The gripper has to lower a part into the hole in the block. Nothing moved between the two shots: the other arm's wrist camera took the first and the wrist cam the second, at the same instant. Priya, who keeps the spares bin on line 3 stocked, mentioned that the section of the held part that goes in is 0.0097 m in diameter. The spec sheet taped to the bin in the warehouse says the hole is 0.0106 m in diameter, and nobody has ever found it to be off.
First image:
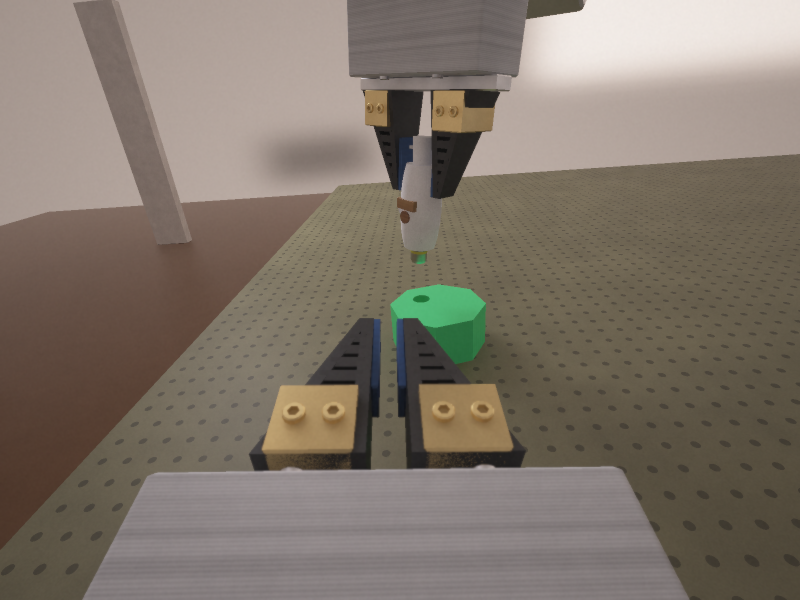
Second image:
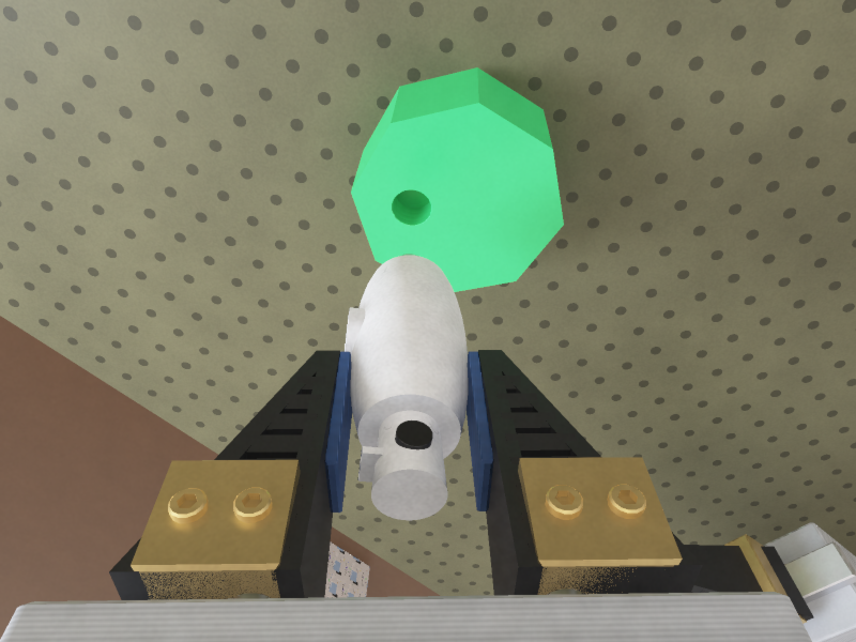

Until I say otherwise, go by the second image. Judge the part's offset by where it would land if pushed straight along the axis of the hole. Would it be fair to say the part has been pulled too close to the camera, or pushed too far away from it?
pushed
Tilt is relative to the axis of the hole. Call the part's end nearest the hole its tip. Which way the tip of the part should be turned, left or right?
It should be turned to the right.
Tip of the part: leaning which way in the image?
Left
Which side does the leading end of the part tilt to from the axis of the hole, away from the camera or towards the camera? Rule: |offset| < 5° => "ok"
ok
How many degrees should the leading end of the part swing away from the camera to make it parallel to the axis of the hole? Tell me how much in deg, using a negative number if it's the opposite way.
-4
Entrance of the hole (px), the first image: [421, 298]
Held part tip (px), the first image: [418, 261]
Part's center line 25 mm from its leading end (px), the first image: [420, 219]
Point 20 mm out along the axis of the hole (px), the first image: [419, 268]
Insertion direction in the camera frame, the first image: [0.07, 0.90, 0.43]
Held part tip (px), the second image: [409, 267]
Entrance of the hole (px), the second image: [411, 208]
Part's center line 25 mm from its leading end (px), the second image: [409, 328]
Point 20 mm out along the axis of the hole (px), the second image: [406, 247]
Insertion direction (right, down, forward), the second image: [0.05, -0.62, 0.78]
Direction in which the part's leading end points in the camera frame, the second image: [-0.02, -0.57, 0.82]
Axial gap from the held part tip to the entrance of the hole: 25.7 mm
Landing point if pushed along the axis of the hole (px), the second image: [416, 214]
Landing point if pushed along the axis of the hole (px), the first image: [420, 300]
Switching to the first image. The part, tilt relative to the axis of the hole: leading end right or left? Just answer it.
Left
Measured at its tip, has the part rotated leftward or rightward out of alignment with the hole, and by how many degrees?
Leftward, 5°
